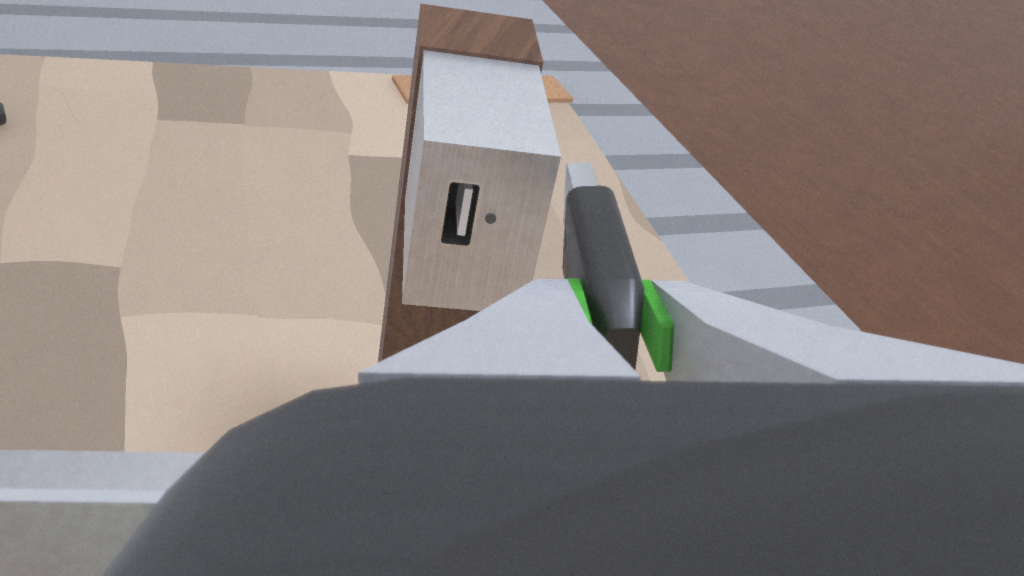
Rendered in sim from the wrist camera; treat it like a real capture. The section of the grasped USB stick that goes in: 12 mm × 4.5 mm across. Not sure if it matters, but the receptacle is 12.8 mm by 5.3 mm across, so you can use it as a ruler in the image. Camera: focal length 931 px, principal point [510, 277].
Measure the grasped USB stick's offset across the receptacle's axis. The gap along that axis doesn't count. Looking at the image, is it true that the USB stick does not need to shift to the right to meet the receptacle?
Yes
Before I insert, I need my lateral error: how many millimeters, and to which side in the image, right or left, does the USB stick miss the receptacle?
21 mm, right
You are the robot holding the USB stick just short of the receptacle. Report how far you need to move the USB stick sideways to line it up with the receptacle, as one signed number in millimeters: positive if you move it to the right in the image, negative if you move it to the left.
-21 mm
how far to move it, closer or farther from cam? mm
farther, 2 mm
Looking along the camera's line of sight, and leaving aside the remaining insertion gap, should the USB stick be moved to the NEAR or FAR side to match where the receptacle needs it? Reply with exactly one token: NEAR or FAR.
FAR
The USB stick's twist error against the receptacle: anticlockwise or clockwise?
The twist error is anticlockwise.
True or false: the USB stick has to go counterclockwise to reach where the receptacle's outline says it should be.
False.
